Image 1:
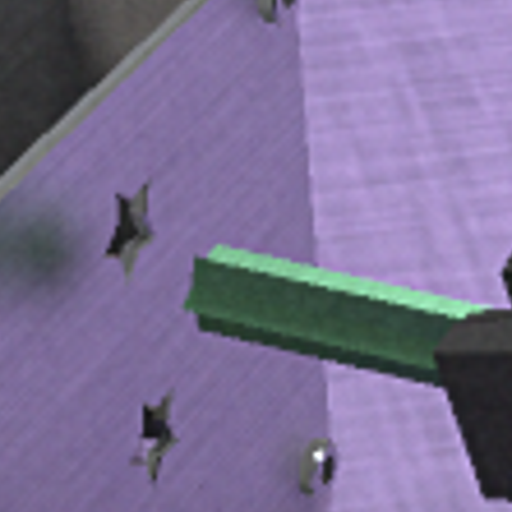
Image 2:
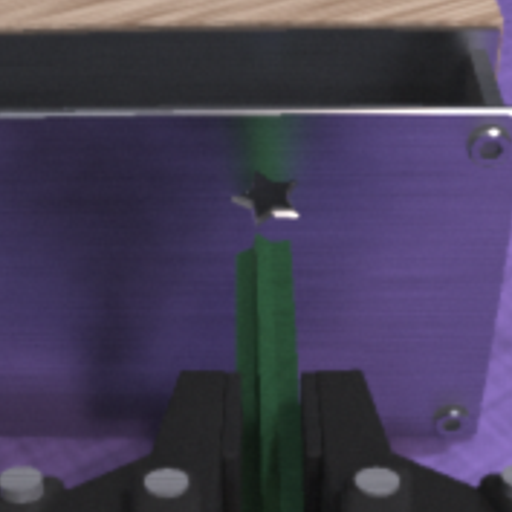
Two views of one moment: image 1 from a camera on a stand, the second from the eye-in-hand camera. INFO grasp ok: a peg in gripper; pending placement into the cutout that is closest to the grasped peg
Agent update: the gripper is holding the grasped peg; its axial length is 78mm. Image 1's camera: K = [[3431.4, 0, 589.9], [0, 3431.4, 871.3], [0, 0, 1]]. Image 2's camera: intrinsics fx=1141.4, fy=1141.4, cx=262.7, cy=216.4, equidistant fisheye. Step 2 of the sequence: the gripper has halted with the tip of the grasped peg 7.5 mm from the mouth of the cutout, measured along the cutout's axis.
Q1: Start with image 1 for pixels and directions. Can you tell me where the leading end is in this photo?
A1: [202, 286]

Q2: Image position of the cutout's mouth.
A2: [131, 230]

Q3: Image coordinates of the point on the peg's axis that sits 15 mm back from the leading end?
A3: [341, 318]

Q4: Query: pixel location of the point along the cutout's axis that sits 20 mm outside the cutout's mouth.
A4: [314, 269]

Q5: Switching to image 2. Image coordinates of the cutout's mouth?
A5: [267, 199]

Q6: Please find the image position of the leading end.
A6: [265, 254]

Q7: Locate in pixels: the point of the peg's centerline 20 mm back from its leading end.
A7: [269, 351]

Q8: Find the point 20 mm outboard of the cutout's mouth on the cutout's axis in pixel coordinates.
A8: [268, 286]

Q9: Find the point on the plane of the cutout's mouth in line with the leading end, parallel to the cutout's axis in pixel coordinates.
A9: [265, 222]

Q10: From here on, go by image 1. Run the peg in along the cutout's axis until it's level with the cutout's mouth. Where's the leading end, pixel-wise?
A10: [134, 271]

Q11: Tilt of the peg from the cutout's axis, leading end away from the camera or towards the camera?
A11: towards

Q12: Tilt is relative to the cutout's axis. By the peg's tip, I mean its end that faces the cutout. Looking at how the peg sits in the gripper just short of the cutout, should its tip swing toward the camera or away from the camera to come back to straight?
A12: Its tip should swing 2° away from the camera.

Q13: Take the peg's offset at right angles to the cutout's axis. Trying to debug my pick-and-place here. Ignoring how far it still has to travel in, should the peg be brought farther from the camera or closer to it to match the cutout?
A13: Closer

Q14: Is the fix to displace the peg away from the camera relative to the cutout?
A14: No

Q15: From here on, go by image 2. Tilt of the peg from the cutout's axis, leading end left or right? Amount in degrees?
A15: 1° left

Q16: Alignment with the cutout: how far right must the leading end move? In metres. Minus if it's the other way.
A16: 0.000
